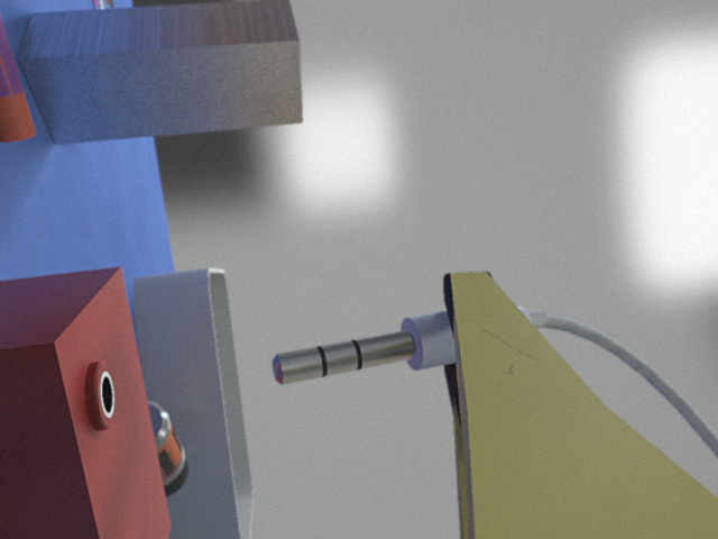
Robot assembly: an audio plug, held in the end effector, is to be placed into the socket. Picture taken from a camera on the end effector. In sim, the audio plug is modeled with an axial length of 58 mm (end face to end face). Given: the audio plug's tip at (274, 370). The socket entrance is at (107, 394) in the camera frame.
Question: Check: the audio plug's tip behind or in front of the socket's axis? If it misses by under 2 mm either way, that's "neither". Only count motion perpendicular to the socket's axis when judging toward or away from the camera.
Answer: neither
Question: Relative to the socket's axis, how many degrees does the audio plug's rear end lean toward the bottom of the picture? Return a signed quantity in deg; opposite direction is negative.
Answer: -2
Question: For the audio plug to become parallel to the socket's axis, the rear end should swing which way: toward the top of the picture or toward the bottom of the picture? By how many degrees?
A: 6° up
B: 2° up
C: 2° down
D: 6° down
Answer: C
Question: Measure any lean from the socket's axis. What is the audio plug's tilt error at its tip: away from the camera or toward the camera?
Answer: The tip is off by 10° toward the camera.
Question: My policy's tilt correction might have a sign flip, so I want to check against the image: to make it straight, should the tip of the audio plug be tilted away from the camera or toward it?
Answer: The tip should be tilted away from the camera.
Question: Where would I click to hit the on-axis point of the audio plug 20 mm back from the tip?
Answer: (368, 352)
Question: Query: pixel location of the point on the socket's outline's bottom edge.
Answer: (108, 413)
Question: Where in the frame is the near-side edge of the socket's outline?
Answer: (101, 395)
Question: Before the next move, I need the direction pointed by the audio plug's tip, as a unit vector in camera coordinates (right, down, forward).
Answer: [-0.94, 0.13, -0.33]
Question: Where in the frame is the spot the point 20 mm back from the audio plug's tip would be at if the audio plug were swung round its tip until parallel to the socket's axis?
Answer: (372, 355)
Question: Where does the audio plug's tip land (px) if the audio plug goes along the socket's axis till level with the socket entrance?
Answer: (107, 395)
